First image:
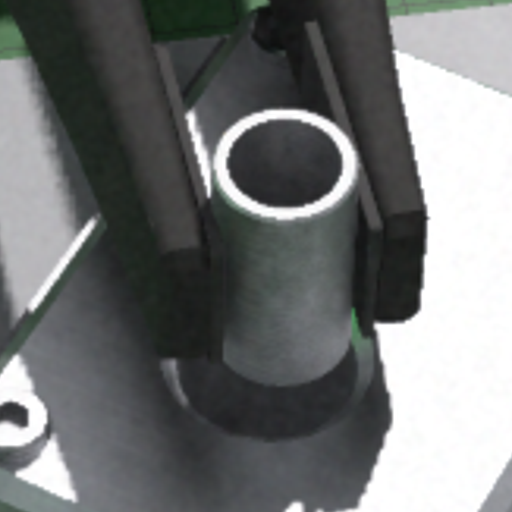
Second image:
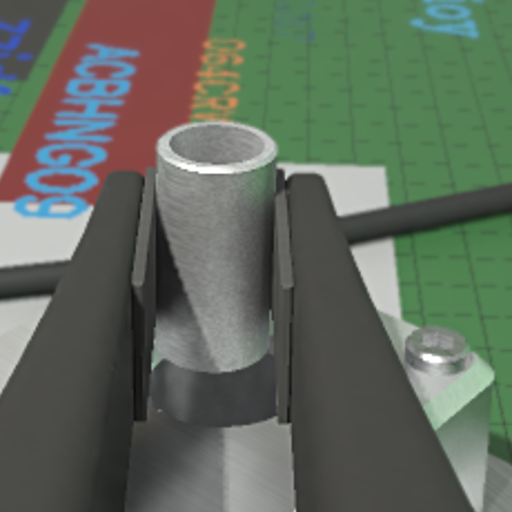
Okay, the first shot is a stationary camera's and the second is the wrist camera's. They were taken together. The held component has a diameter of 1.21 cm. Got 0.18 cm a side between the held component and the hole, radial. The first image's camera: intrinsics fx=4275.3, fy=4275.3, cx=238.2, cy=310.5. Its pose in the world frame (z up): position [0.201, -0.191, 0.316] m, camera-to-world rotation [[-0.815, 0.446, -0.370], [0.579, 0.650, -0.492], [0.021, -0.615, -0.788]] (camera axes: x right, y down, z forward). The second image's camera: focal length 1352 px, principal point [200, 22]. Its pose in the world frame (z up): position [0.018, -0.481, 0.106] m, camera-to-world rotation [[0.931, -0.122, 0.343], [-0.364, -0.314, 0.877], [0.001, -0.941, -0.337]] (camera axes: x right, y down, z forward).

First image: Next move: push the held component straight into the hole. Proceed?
Yes. It's lined up and straight, so slide it straight in.
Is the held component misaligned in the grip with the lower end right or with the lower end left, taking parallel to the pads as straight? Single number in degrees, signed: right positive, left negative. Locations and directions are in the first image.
+1
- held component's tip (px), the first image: [281, 328]
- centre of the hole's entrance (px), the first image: [267, 356]
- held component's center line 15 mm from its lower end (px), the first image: [283, 219]
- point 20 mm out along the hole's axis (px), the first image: [274, 208]
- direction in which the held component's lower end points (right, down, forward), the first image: [-0.01, 0.60, 0.80]
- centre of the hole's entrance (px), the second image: [221, 373]
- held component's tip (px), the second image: [212, 339]
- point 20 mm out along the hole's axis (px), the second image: [222, 203]
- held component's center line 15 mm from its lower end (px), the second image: [215, 210]
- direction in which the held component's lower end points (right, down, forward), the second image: [-0.02, 0.94, 0.33]
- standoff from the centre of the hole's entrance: 4 mm
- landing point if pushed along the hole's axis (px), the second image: [212, 371]
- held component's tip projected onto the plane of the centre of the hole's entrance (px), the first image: [279, 356]
